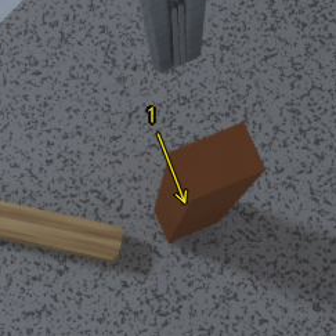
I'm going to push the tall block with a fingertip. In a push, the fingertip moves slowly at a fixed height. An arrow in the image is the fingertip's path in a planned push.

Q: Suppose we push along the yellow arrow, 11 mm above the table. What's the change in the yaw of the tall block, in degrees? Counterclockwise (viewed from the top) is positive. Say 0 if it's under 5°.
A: 0
